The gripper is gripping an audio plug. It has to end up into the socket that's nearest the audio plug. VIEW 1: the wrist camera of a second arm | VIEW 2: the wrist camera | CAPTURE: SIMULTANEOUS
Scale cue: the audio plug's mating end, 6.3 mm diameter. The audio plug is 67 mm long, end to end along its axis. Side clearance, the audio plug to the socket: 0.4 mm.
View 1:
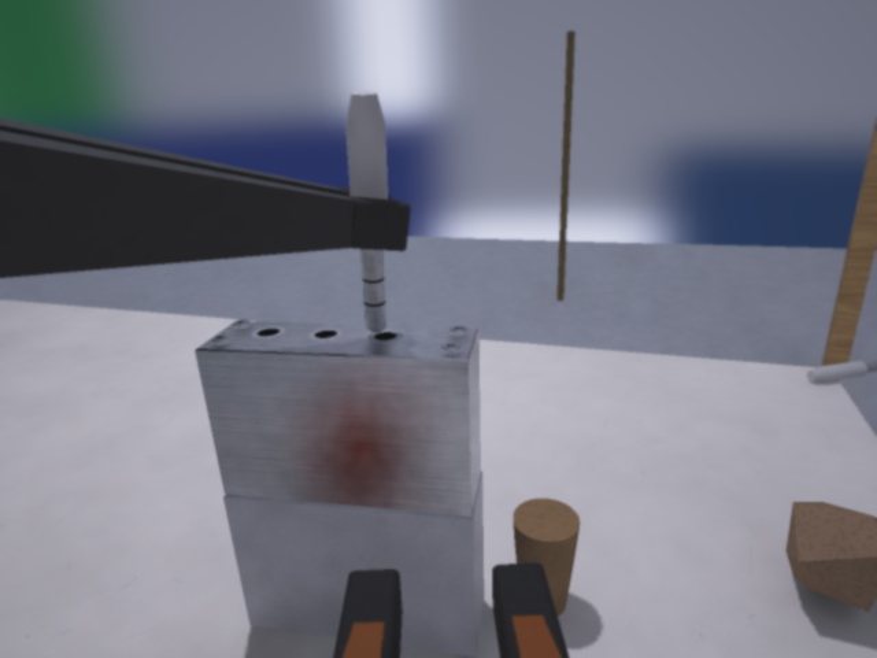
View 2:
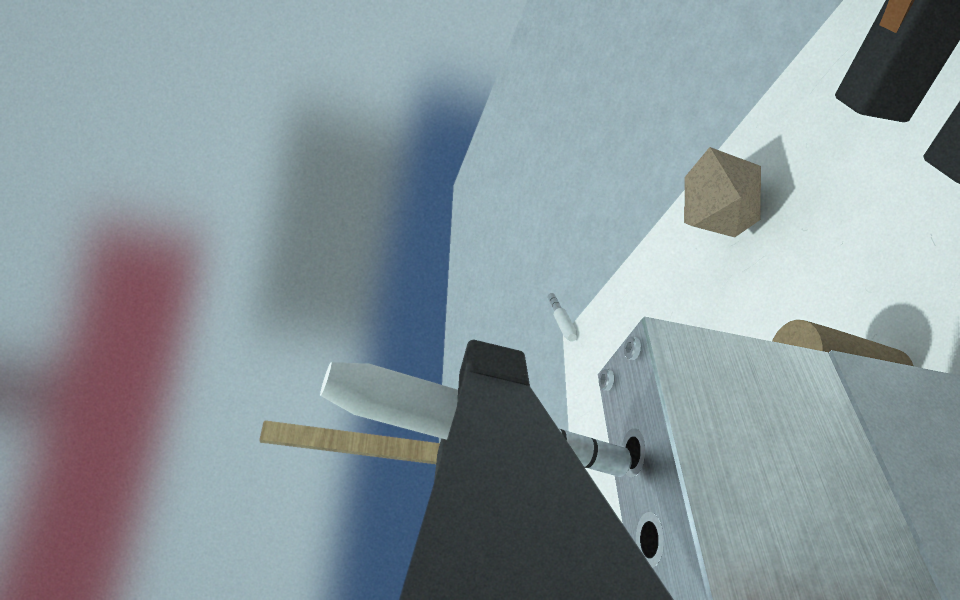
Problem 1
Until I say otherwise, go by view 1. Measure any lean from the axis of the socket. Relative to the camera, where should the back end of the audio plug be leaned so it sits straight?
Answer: Away from the camera
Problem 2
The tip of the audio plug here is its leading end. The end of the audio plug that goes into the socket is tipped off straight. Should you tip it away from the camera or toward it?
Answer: toward
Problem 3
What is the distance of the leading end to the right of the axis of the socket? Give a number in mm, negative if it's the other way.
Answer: -2.7
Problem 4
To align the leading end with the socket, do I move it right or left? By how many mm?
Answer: right, 2.7 mm
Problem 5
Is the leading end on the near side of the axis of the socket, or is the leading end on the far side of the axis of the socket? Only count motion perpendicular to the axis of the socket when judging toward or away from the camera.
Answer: far side
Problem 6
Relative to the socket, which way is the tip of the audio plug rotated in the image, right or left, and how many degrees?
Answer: Left, 1.7 degrees
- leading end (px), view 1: (376,329)
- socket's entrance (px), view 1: (385,336)
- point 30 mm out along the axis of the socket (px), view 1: (377,238)
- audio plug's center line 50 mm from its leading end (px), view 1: (367,161)
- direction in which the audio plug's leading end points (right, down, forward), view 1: [0.00, 0.87, 0.49]
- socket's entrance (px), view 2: (632,452)
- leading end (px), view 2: (625,463)
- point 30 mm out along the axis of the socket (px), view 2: (503,434)
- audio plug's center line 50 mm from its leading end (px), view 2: (408,402)
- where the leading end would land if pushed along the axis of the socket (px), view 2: (634,464)
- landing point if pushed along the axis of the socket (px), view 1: (376,335)
